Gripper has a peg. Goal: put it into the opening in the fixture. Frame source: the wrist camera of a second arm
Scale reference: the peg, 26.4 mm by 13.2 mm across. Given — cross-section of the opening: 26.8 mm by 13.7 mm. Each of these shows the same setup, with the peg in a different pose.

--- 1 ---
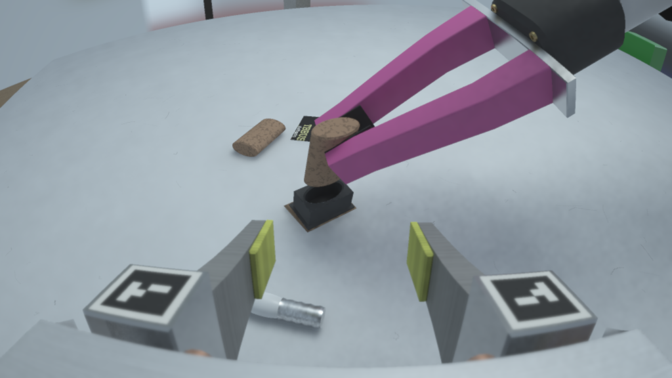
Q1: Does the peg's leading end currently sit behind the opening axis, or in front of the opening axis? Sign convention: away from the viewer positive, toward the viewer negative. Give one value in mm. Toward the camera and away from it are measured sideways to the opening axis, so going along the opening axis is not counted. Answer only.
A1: 1.6
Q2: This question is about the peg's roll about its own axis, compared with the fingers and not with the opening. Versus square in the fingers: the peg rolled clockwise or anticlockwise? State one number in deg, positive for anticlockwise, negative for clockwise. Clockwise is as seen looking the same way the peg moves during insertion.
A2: 14
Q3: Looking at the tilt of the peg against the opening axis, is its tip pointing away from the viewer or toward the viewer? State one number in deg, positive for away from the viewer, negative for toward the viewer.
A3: 10

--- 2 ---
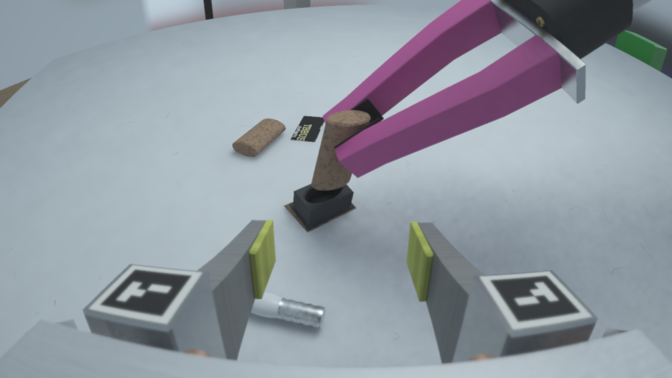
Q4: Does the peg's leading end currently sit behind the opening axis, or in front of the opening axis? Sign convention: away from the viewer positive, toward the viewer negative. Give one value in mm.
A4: -5.3
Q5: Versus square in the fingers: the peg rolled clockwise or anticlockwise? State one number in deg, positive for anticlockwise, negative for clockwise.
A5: 18
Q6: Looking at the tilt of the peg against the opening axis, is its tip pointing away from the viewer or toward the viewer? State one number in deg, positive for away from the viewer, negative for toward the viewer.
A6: -6

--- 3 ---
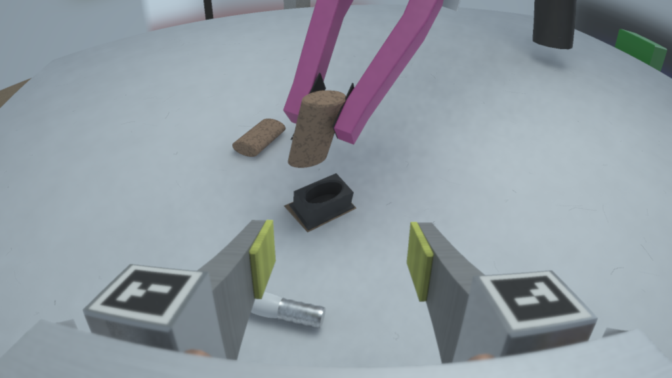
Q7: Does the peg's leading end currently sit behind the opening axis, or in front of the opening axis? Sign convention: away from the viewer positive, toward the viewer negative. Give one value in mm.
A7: 5.2
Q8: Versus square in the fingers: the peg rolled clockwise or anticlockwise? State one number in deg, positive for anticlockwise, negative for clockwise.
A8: -32
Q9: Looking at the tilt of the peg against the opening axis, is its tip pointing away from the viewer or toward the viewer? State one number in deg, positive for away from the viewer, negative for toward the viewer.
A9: 0

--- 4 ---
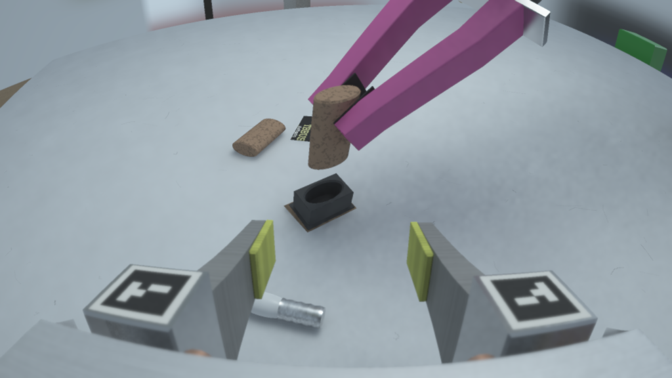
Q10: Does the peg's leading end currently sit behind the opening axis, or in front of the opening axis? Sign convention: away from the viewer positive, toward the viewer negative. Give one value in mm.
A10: 0.0
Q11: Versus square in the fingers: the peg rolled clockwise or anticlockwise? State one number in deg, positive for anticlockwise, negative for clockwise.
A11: 0
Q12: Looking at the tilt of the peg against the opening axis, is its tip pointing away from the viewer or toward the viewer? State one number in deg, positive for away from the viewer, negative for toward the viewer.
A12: 0

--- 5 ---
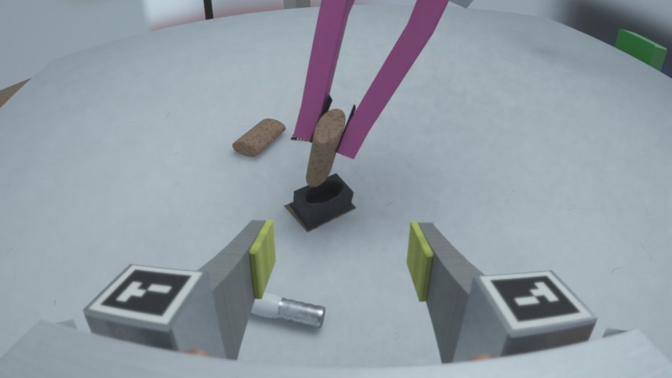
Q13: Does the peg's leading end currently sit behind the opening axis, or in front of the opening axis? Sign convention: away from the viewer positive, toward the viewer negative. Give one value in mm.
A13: 6.2
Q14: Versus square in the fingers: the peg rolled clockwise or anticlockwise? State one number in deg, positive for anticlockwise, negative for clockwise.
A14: -4
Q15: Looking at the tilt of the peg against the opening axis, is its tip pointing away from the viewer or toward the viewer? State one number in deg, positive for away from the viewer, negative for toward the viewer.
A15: 14

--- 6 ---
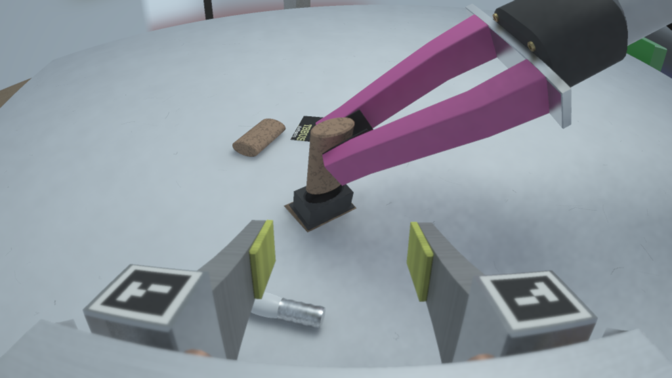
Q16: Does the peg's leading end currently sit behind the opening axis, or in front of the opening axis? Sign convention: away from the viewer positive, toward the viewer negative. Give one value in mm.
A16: 0.1
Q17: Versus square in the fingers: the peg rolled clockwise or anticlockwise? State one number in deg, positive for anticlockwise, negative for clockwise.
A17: 26
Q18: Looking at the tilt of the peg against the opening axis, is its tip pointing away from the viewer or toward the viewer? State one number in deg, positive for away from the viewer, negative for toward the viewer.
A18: 0

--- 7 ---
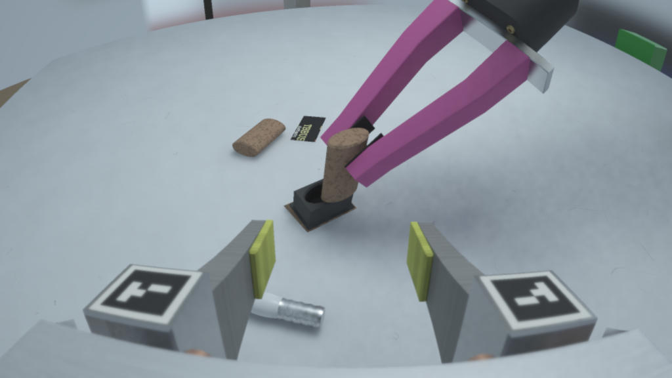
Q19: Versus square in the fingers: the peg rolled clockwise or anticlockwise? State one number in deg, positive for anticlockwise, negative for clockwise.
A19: 1
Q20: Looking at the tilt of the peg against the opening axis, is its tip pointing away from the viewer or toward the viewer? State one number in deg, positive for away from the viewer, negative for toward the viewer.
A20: 0
